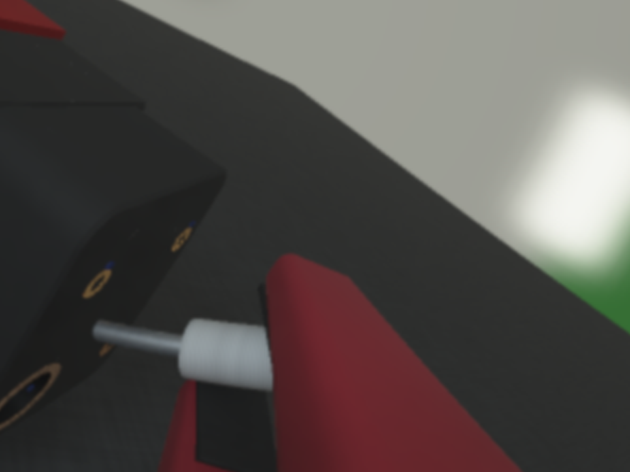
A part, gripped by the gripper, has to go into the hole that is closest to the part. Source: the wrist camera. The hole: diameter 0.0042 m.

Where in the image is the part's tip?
(96, 329)
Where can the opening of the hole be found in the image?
(97, 283)
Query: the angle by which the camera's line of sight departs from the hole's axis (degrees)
75.2
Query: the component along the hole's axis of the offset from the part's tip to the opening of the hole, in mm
6.3
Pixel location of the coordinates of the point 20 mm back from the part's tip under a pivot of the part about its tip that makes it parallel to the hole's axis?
(186, 398)
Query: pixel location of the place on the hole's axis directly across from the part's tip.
(123, 304)
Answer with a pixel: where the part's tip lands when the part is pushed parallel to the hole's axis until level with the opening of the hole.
(70, 307)
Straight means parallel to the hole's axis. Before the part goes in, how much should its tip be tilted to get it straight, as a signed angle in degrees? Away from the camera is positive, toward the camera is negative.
-19.5°
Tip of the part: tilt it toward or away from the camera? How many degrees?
Toward, 19.5°
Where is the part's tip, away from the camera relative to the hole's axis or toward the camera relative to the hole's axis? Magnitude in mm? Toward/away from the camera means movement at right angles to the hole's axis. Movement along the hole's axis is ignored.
2.3 mm toward
